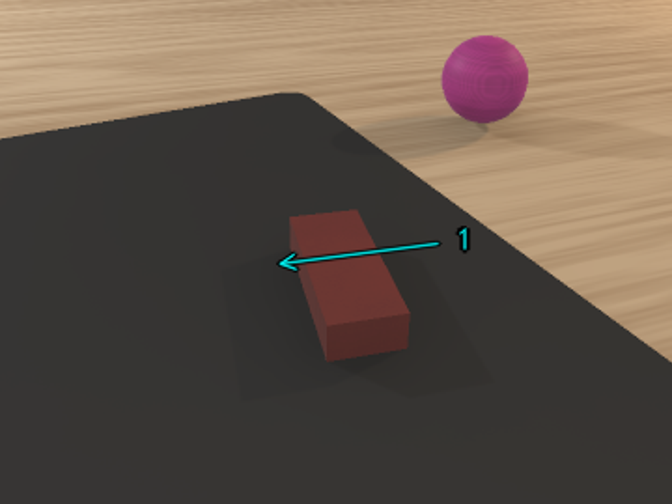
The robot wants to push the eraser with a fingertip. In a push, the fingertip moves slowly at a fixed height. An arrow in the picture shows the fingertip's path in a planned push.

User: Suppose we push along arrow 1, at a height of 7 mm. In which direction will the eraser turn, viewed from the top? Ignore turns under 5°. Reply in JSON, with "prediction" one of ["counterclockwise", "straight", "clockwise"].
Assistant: {"prediction": "counterclockwise"}
